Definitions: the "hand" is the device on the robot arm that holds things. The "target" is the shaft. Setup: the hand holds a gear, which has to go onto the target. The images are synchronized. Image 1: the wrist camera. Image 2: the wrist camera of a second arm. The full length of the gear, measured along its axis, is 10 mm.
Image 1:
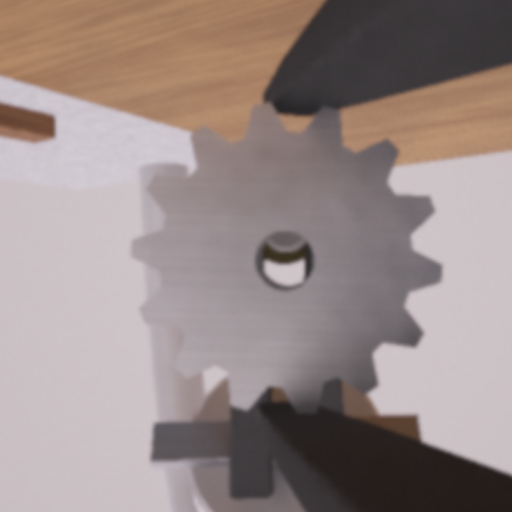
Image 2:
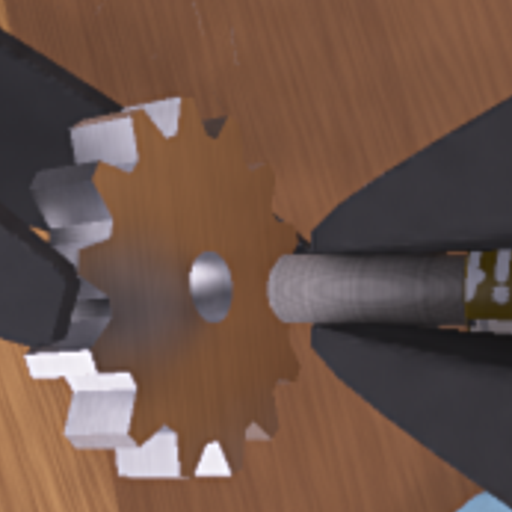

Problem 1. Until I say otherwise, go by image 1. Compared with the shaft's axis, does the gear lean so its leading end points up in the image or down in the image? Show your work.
Leading end at (288, 257)
10 mm back along its center line: (284, 260)
If it were straight, that would be at (289, 259)
The difference has a component of 1.8 px down in the image
At about 5.95 px/mm, that's 1.8 / 5.95 = 0.3 mm
Its tail end leans asin(0.3 / 10) = 2° that way, so its leading end points up in the image
Final answer: Up

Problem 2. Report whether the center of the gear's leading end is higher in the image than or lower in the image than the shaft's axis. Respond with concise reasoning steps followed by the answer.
Leading end at (288, 257), shaft at (285, 227)
Gap along the axis ≈ 8.1 mm
Pushed straight on, it lands at (287, 256)
Its miss has a component of 28.9 px down in the image
Scale that way ≈ 5.19 px/mm
Offset = 28.9 / 5.19 = 5.6 mm
Final answer: Lower
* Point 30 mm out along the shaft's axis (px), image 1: (288, 224)
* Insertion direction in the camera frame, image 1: [-0.02, -0.04, 1.00]
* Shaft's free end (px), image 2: (282, 288)
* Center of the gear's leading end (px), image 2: (212, 286)
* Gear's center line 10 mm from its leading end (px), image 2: (154, 292)
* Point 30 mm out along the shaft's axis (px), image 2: (119, 287)
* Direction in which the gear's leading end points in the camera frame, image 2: [0.89, -0.09, -0.44]
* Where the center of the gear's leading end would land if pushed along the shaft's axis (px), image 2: (260, 287)

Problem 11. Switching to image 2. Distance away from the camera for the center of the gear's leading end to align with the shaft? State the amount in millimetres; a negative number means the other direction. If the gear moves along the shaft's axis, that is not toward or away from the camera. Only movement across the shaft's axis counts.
5.6

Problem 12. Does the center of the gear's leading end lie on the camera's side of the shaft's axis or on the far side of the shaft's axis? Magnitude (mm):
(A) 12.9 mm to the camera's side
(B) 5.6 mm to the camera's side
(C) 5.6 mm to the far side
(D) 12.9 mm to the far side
B
